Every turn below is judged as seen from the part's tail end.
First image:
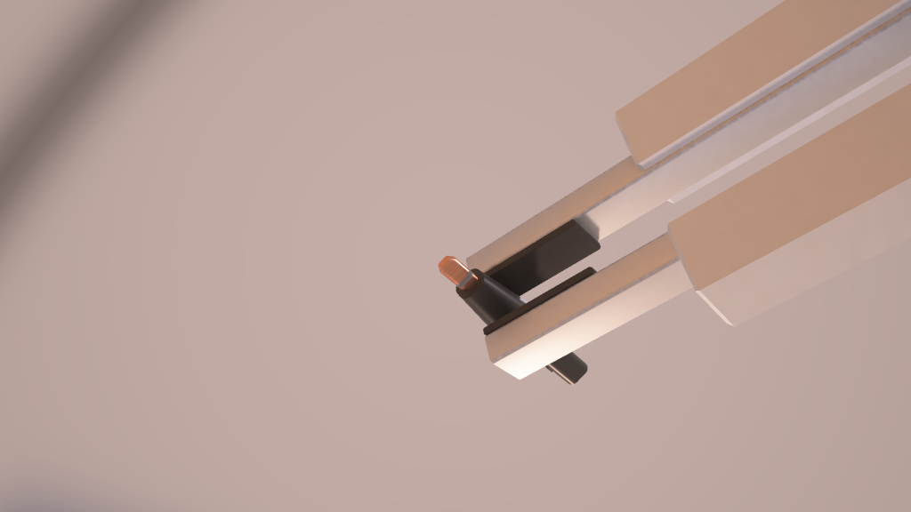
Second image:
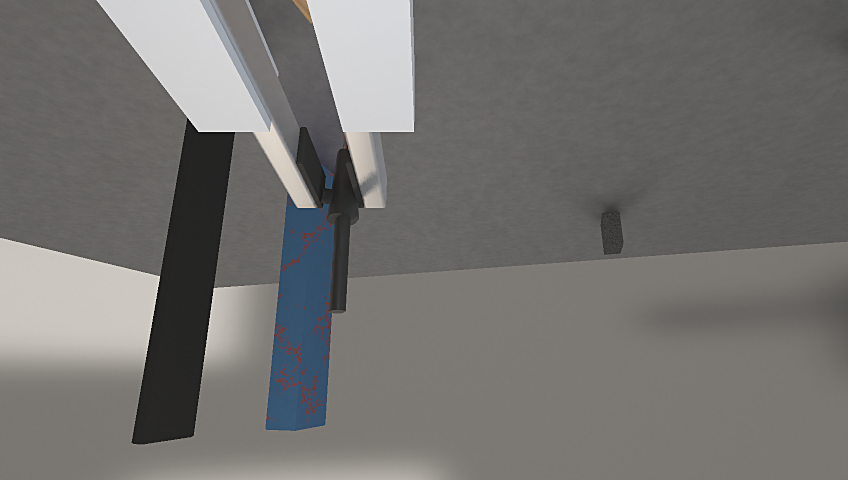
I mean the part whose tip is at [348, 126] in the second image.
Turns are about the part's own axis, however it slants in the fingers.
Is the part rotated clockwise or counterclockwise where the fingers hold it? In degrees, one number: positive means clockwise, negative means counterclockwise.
23
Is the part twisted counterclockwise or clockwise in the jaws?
Clockwise
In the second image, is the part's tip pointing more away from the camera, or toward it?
Away
